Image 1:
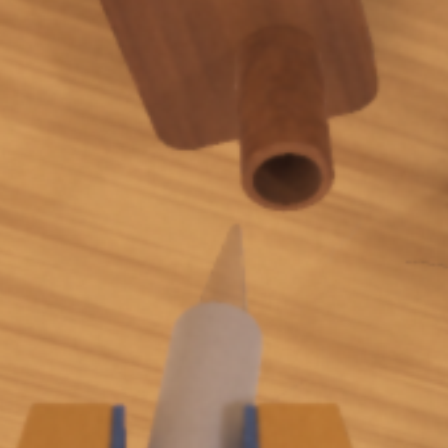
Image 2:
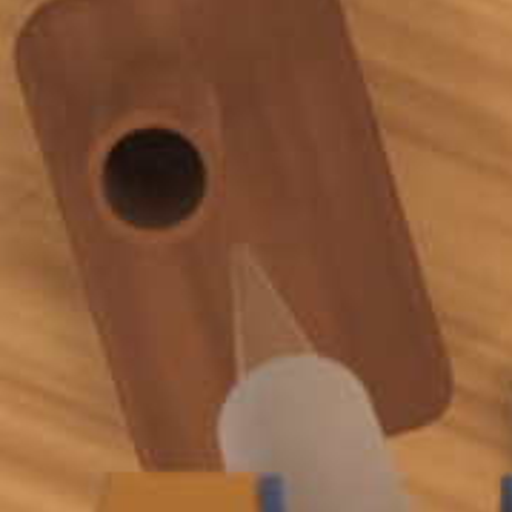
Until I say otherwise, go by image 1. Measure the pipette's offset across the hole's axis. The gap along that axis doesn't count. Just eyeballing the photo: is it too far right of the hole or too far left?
It's too far left.
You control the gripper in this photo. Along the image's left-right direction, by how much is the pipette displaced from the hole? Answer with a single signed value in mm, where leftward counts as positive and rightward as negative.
+8 mm
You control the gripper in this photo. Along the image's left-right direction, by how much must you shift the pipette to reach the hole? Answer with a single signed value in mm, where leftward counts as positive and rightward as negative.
-8 mm
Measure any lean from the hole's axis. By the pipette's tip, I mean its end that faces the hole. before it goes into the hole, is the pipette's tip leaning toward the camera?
no
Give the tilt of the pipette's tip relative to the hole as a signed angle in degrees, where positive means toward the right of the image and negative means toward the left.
+6°
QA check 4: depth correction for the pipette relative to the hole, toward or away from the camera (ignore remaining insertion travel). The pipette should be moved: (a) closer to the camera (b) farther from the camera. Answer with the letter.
b
